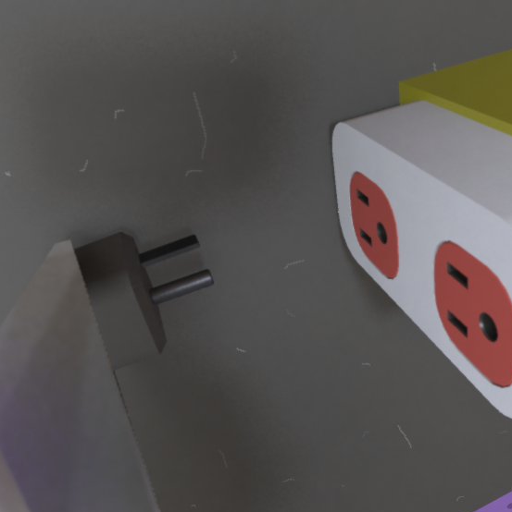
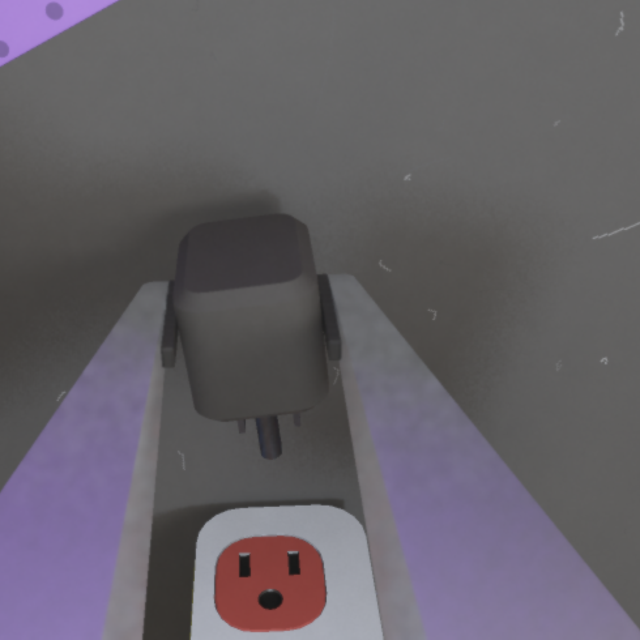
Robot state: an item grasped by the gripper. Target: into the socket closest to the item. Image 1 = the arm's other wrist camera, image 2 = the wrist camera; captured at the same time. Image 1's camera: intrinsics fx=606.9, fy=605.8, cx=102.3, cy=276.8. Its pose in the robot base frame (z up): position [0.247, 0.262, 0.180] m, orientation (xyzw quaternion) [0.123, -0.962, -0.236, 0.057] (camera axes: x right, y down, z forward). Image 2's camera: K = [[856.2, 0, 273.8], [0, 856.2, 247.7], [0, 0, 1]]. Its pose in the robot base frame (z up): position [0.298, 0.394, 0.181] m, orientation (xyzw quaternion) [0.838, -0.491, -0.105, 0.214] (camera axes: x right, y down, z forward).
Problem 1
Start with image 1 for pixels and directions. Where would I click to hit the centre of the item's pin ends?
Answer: (207, 266)
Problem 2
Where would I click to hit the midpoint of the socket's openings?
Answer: (372, 224)
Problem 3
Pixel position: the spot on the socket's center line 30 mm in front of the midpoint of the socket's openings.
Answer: (266, 253)
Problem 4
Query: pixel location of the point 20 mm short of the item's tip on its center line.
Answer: (141, 290)
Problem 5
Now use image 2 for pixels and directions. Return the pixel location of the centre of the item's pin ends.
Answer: (270, 436)
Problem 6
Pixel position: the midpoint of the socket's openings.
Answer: (269, 579)
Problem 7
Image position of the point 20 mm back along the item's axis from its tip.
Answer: (259, 363)
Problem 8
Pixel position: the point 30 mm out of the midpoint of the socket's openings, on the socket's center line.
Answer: (266, 490)
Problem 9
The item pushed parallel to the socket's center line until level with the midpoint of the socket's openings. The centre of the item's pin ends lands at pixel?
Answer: (275, 582)
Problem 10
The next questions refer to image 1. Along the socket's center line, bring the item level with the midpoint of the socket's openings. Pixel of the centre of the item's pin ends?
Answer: (373, 221)
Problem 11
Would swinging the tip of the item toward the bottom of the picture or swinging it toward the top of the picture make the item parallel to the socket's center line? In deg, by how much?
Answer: 4° down
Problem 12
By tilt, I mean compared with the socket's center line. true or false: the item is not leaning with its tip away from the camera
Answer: true
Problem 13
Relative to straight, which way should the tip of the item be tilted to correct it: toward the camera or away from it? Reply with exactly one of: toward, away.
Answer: away
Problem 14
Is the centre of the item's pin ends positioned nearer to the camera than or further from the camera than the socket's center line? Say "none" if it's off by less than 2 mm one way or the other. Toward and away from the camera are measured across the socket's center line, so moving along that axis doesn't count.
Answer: none
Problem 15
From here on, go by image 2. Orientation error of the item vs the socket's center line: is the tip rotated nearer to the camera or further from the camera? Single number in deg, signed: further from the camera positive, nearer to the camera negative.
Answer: -1
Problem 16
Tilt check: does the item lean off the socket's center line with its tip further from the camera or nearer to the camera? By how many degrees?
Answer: 1° nearer
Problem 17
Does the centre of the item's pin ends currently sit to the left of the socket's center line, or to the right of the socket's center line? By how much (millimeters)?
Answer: 1 mm right
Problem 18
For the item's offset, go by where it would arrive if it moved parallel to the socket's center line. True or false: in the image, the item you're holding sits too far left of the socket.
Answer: False
